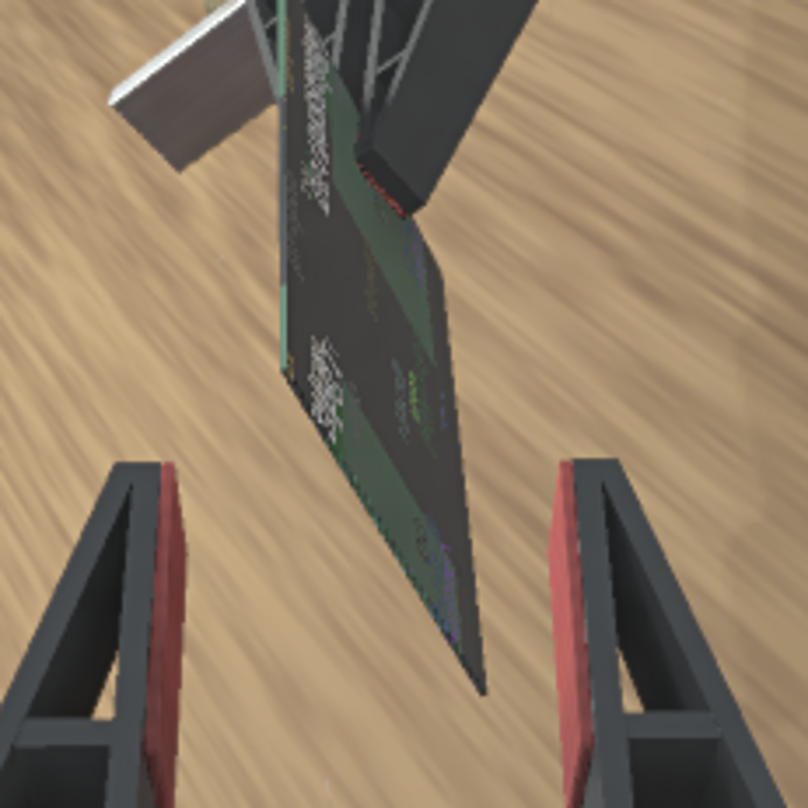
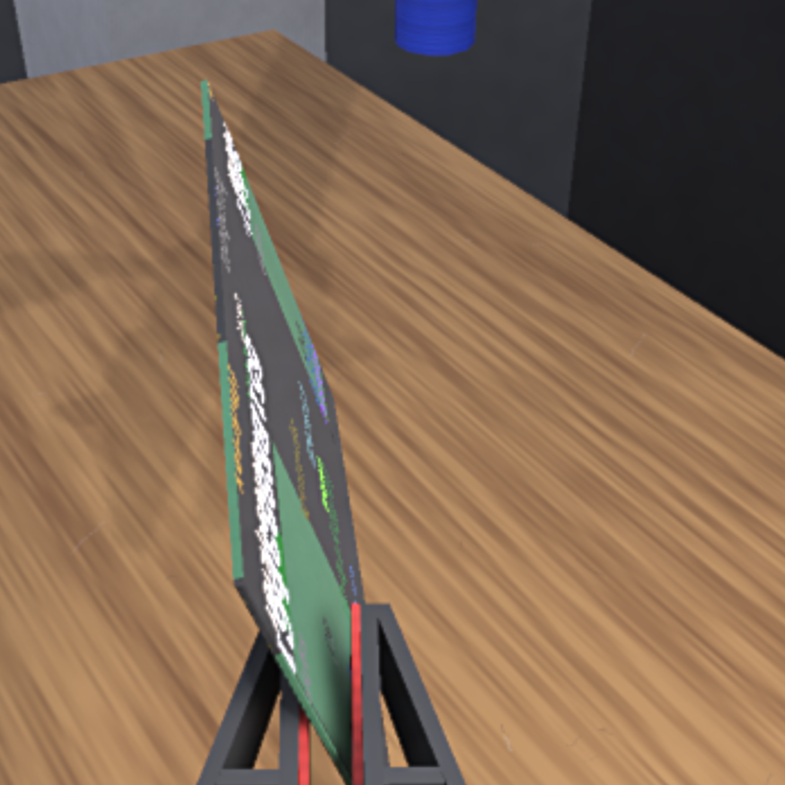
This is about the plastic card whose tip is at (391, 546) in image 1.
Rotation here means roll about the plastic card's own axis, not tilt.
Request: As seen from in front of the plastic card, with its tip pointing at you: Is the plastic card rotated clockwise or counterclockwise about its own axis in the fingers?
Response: clockwise
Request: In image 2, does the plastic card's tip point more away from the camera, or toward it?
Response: away
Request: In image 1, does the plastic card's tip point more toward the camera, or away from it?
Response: toward
